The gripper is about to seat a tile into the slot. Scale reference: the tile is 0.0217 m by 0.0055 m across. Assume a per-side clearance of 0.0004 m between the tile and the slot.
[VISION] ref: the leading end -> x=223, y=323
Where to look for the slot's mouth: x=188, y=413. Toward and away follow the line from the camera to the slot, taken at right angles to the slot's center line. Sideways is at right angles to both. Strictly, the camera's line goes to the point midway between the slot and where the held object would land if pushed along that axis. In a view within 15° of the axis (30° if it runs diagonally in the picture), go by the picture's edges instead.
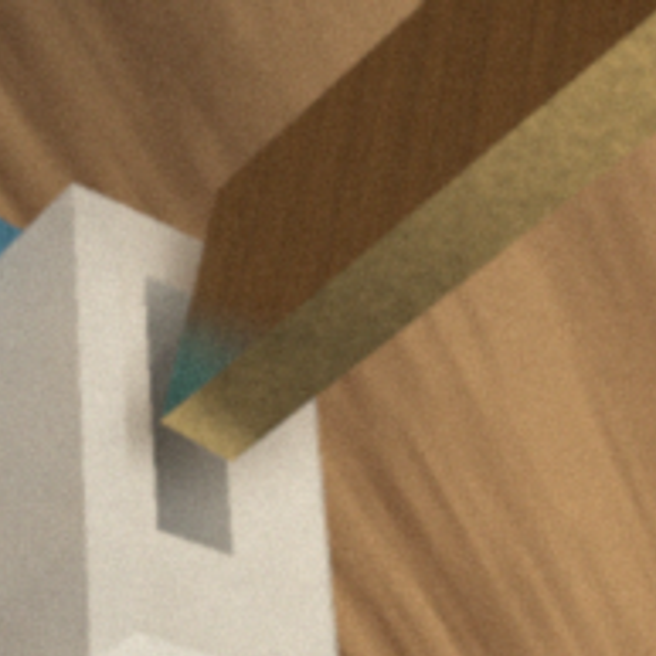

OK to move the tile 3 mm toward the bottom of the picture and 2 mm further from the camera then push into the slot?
No. Tilt the tile's back end 4 degrees further from the camera, pivoting on its leading end. Twist it 13 degrees anticlockwise, as seen from its back end. Then make that move, and push it straight in.
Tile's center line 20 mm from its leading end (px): x=398, y=175
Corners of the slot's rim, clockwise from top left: x=143, y=274, x=216, y=306, x=233, y=556, x=157, y=530
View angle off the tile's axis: 47 degrees
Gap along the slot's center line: 10 mm
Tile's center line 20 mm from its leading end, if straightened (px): x=406, y=164
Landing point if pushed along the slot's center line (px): x=143, y=392
